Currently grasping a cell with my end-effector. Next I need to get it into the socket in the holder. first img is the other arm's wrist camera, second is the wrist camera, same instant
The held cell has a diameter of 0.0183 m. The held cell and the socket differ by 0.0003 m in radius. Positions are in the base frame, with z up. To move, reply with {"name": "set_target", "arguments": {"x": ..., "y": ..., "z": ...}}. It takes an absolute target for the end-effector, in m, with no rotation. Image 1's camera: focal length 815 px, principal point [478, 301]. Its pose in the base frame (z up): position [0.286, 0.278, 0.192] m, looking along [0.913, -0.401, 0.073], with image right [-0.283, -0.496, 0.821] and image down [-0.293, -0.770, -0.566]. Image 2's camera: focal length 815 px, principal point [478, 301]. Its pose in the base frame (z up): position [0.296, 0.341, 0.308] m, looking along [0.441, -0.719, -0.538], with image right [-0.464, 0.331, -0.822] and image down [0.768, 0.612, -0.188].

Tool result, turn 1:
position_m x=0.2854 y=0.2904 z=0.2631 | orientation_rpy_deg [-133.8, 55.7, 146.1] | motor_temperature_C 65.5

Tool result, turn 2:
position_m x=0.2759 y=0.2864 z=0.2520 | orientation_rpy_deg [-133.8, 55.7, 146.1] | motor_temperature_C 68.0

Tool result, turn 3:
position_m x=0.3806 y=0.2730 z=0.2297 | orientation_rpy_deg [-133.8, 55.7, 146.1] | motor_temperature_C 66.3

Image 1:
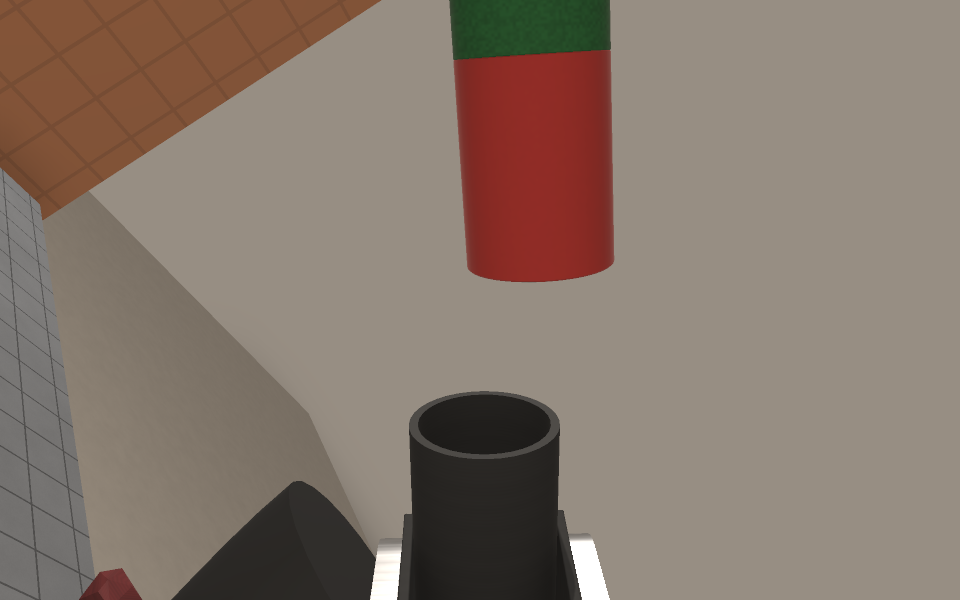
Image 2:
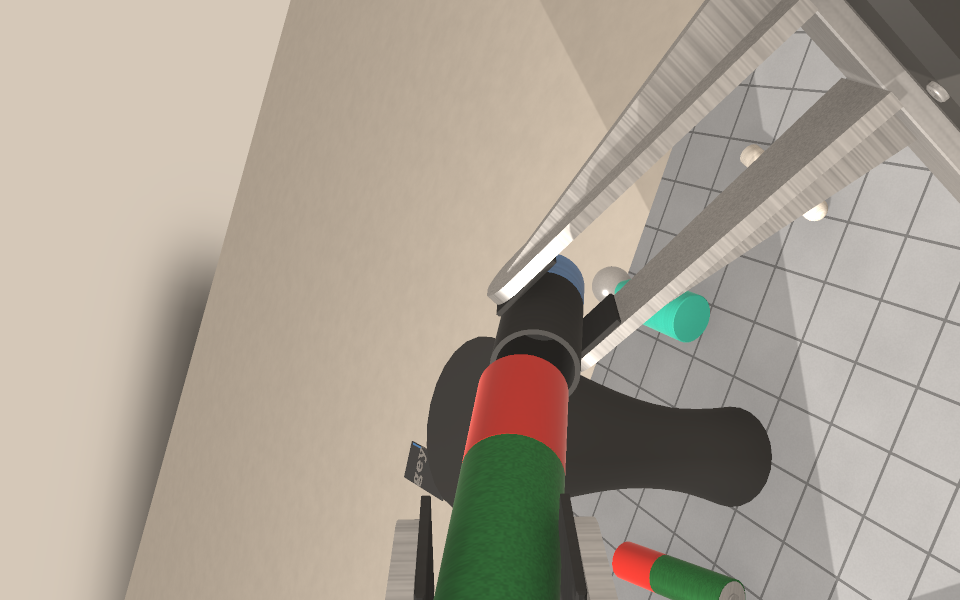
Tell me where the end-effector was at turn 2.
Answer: x=0.2759 y=0.2864 z=0.2520
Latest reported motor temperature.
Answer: 66.3 C
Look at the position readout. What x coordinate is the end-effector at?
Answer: 0.3806
